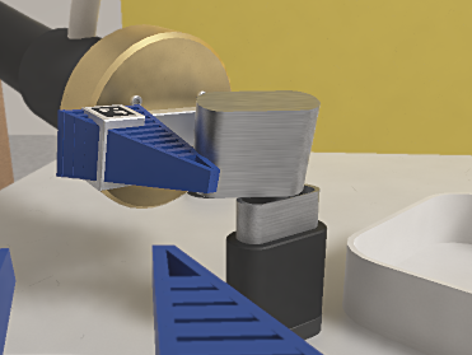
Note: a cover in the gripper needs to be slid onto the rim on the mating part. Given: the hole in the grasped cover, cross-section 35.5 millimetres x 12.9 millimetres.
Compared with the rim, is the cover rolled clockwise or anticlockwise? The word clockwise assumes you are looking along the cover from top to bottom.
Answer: Clockwise

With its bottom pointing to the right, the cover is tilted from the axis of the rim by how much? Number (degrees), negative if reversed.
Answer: -6

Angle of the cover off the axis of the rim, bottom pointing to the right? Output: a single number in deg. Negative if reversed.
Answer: -6

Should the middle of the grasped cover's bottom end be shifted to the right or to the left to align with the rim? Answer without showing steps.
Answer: Right

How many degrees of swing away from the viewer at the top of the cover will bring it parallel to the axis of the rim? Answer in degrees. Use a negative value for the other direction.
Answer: 13

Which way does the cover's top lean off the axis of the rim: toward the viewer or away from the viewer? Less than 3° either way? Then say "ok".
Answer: Toward

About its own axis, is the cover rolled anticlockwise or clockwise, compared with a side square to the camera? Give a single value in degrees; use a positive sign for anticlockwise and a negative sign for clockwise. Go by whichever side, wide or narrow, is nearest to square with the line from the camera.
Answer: 17

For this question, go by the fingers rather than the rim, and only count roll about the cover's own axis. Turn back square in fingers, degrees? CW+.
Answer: -29°

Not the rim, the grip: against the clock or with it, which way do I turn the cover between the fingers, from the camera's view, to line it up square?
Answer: against
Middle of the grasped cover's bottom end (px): (246, 185)
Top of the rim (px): (278, 194)
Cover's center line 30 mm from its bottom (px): (256, 106)
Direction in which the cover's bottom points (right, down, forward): [0.00, 0.85, 0.53]
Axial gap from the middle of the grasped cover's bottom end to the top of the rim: 4 mm
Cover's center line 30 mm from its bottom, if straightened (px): (247, 100)
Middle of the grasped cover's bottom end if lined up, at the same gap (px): (279, 184)
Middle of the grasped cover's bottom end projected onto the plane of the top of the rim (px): (246, 194)
